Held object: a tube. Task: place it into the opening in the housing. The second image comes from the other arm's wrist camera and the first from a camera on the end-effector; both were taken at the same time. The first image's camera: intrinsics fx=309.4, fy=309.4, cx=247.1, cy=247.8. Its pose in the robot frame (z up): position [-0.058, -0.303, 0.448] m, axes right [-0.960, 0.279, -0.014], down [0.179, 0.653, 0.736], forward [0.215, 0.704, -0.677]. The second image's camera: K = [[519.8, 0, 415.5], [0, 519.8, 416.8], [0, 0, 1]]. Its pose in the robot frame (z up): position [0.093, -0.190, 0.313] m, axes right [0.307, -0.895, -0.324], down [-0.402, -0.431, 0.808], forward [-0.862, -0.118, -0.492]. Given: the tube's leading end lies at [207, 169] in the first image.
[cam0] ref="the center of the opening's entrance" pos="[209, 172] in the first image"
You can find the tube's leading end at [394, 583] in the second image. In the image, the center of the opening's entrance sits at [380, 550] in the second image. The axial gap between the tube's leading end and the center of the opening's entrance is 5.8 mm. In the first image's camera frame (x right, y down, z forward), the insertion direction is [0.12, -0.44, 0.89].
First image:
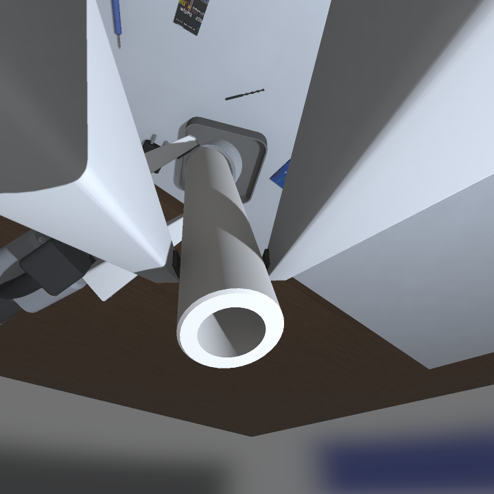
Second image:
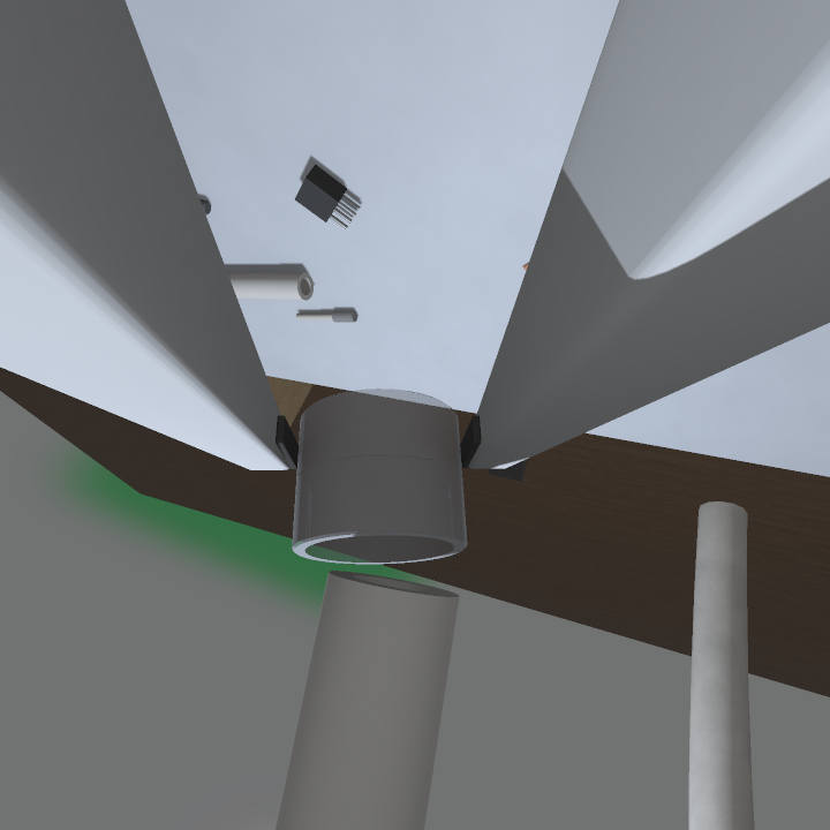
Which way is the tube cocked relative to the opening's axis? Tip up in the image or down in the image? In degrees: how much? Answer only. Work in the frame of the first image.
4° up
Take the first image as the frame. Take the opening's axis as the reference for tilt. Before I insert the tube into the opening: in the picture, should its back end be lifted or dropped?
Lifted
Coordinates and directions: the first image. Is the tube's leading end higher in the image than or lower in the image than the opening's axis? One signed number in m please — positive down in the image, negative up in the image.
-0.0029
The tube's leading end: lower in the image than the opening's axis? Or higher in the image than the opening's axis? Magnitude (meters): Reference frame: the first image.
0.0029 m higher
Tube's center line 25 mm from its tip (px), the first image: [209, 183]
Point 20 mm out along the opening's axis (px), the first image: [201, 180]
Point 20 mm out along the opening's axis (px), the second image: [381, 668]
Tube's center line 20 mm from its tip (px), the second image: [373, 698]
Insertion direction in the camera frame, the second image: [-0.03, -0.91, 0.41]
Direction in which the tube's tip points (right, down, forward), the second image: [0.18, -0.96, 0.23]
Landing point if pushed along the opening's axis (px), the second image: [393, 551]
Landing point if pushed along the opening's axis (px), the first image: [209, 167]
